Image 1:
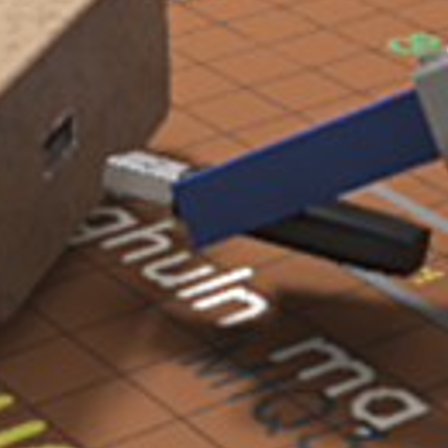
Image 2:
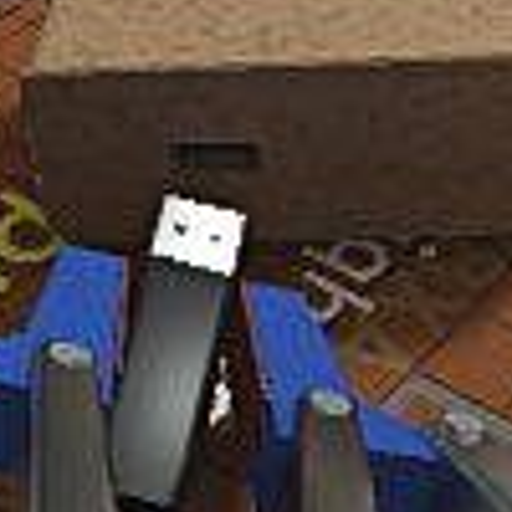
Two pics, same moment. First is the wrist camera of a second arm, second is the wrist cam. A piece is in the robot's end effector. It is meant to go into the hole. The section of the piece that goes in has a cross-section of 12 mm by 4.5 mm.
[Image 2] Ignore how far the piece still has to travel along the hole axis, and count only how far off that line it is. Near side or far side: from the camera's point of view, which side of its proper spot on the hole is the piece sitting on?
Far side

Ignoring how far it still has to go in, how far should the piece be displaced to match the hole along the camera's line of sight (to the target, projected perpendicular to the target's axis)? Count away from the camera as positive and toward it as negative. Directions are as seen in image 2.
-3.0 mm

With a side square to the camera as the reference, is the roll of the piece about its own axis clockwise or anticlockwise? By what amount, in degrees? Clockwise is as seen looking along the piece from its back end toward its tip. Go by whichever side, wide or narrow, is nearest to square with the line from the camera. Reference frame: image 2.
clockwise, 2 deg

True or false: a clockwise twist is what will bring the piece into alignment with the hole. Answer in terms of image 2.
False

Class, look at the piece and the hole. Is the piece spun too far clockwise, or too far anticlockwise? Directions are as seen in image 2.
clockwise

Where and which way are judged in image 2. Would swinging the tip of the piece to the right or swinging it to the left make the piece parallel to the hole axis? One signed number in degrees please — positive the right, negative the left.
-5

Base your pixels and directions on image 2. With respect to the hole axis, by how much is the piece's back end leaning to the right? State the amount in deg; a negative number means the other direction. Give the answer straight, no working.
-5

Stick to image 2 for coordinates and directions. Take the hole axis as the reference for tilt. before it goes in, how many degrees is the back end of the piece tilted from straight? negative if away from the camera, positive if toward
-8°

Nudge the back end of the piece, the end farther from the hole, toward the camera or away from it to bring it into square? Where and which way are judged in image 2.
Toward the camera
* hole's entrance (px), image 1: (58, 142)
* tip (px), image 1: (119, 169)
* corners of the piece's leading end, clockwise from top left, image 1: (105, 158), (136, 151), (131, 179), (100, 187)
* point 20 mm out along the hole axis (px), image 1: (180, 154)
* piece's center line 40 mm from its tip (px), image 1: (358, 236)
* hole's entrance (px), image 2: (216, 156)
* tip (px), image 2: (202, 214)
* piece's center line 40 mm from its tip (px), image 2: (144, 443)
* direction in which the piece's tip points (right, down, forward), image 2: [0.19, -0.62, 0.76]
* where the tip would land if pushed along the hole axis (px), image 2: (207, 170)
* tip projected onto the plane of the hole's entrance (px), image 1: (56, 162)
